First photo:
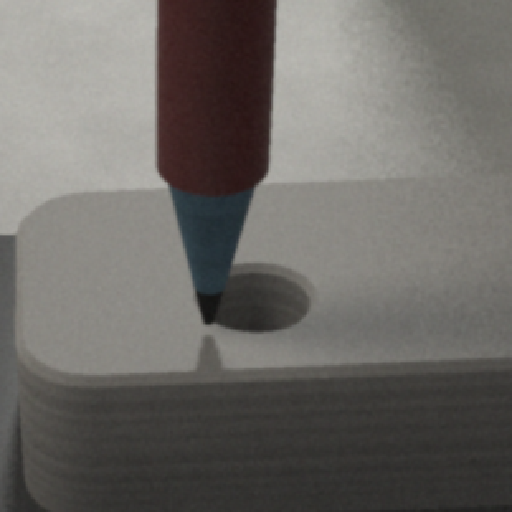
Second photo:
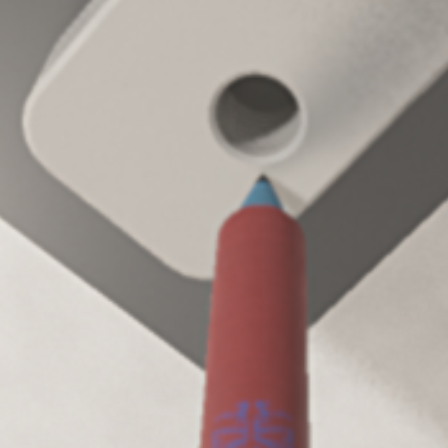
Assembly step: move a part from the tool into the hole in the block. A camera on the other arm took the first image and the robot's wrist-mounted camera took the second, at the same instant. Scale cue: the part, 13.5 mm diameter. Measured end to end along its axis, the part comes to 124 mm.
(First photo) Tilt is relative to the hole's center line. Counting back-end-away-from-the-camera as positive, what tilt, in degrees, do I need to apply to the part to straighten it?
1.9 degrees
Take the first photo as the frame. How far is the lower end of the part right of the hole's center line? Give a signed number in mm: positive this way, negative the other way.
-6
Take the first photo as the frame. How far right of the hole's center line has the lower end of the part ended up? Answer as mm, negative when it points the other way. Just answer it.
-6
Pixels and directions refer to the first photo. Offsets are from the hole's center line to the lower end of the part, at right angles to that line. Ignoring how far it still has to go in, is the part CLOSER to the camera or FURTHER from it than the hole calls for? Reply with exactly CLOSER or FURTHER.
CLOSER
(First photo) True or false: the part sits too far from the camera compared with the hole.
False
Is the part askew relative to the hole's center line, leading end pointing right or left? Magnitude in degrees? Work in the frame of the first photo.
1.1° left
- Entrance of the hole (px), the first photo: (255, 296)
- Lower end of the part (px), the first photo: (208, 322)
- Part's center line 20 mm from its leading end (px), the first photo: (211, 190)
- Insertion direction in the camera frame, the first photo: [0.04, 0.79, 0.61]
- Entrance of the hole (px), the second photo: (257, 118)
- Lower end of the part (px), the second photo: (263, 177)
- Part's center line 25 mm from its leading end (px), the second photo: (261, 249)
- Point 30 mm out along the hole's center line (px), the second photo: (246, 198)
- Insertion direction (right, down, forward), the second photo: [-0.03, -0.60, 0.80]
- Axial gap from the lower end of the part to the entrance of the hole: 1 mm
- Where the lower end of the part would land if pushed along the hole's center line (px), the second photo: (263, 174)
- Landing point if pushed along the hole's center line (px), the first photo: (208, 330)
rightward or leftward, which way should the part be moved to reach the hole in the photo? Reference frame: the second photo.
leftward
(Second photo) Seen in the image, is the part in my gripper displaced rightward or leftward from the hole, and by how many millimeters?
Rightward, 2 mm
